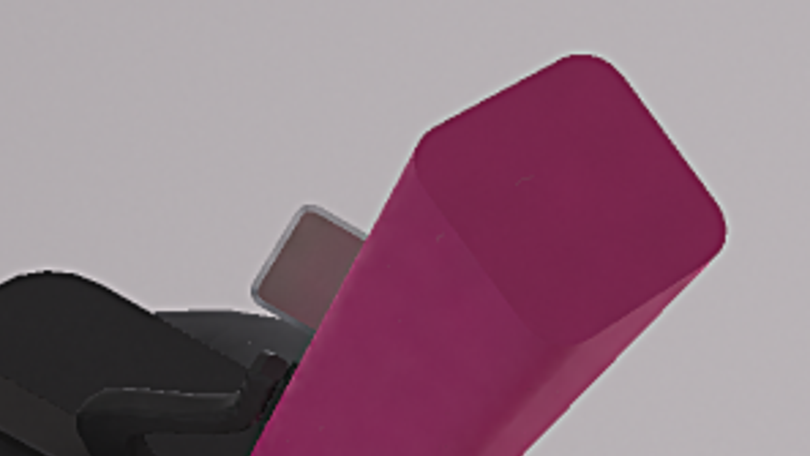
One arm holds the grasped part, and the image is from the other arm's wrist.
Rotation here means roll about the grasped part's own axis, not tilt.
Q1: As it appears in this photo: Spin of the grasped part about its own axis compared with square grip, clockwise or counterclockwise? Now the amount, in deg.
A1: Clockwise, 25°
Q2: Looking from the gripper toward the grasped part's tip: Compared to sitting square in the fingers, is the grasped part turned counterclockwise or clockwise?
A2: Counterclockwise
